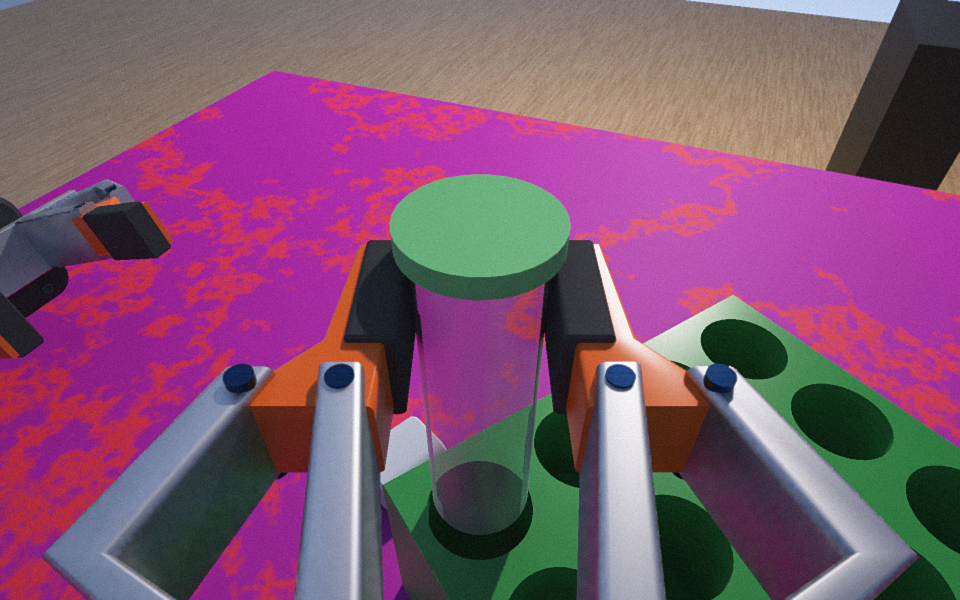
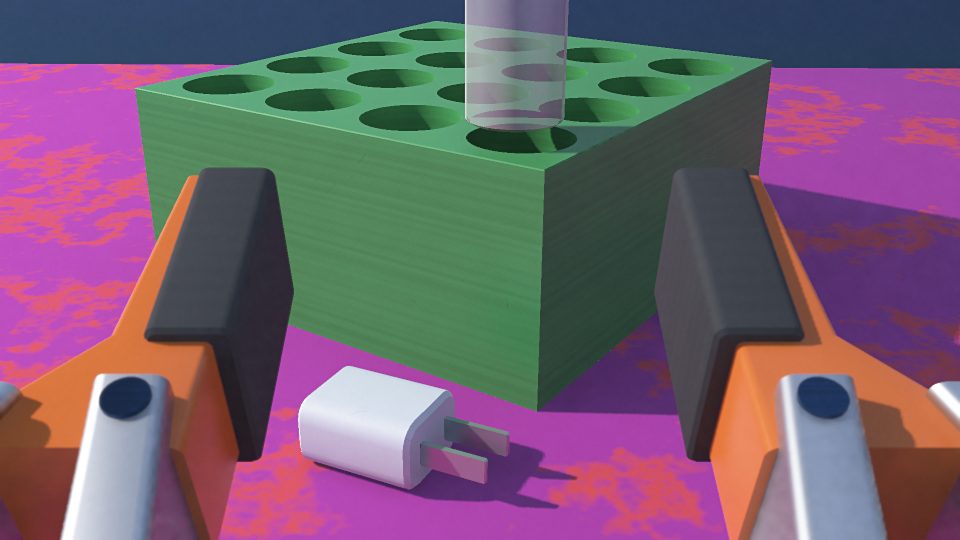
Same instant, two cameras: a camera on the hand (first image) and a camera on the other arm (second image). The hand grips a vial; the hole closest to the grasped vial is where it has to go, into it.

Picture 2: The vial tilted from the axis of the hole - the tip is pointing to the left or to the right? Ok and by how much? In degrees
0 degrees

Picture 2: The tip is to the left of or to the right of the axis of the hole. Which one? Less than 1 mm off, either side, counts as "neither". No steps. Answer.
left

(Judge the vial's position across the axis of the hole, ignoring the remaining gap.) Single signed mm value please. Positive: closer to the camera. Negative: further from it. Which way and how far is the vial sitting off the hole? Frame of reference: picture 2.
0.9

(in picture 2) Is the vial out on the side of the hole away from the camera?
No

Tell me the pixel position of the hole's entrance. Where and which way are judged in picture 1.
[479, 507]

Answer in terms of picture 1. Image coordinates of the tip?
[480, 490]

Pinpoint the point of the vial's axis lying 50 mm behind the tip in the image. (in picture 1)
[480, 376]

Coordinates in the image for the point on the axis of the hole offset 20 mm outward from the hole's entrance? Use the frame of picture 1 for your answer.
[479, 469]

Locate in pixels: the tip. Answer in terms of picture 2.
[514, 120]

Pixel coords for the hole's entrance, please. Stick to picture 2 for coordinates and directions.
[521, 137]

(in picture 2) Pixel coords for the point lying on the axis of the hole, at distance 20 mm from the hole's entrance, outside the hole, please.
[523, 65]

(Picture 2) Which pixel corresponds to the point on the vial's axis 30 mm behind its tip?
[516, 9]

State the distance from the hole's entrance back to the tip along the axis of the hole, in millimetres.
5.1 mm

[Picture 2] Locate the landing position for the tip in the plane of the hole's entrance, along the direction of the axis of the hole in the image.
[514, 138]

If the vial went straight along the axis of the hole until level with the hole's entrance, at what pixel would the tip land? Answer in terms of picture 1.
[480, 500]

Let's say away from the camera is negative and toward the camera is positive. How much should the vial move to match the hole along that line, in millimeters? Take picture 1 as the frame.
+2.3 mm

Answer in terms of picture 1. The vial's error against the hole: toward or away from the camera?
Away
